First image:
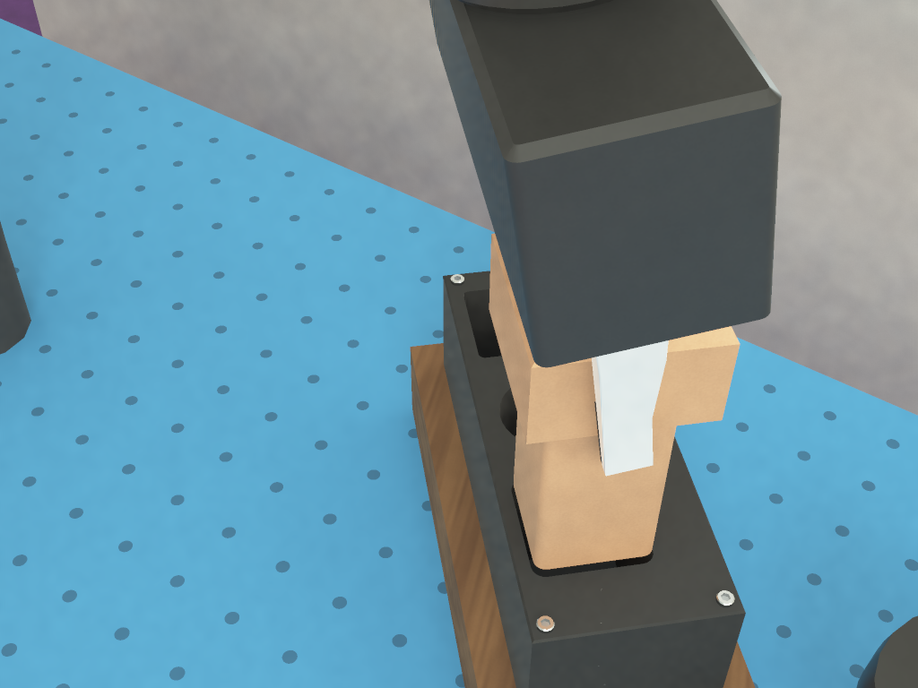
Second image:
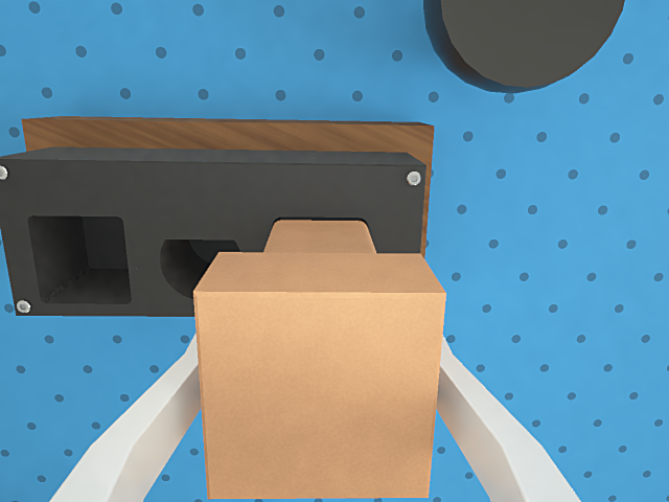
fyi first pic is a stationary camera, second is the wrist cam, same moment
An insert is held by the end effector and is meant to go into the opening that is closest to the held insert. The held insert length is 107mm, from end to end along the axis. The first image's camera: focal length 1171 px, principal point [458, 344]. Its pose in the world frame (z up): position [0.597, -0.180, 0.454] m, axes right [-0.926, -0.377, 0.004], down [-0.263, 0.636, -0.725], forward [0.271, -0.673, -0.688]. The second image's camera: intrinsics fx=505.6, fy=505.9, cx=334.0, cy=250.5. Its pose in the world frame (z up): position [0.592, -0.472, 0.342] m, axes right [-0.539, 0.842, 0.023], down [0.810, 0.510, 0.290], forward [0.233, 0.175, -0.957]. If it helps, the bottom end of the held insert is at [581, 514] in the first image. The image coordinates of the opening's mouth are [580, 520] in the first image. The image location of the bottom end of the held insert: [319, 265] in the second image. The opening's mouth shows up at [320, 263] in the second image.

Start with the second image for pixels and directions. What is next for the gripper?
It's lined up and straight, so push it straight in.
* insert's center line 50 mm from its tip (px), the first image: [593, 417]
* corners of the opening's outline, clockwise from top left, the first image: [509, 481], [623, 467], [656, 561], [533, 578]
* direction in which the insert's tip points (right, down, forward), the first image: [0.00, 0.72, 0.69]
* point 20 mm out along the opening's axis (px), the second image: [319, 278]
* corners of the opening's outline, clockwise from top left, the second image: [271, 216], [369, 217], [365, 307], [273, 306]
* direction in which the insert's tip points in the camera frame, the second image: [-0.03, -0.29, 0.96]
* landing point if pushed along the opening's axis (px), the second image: [319, 263]
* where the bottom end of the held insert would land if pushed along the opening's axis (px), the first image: [580, 520]
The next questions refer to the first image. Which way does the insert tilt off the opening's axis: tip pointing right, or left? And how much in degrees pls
left, 0.1 deg
